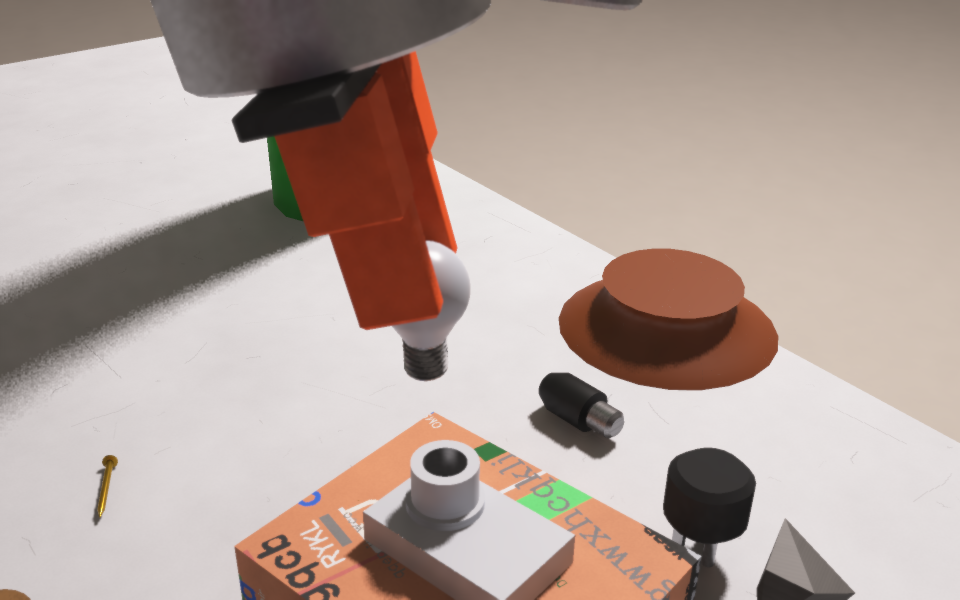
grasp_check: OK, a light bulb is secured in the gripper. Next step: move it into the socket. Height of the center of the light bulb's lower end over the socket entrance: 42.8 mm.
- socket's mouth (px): (445, 461)
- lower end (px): (426, 367)
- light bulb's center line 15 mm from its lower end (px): (424, 330)
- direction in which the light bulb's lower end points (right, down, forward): [0.00, 0.78, 0.62]
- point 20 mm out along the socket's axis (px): (444, 414)
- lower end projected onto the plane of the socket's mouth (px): (428, 473)
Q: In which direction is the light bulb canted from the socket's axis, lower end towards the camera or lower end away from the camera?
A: away
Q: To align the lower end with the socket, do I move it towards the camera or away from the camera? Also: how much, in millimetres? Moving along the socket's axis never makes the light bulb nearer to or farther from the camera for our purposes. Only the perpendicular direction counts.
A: away, 6 mm
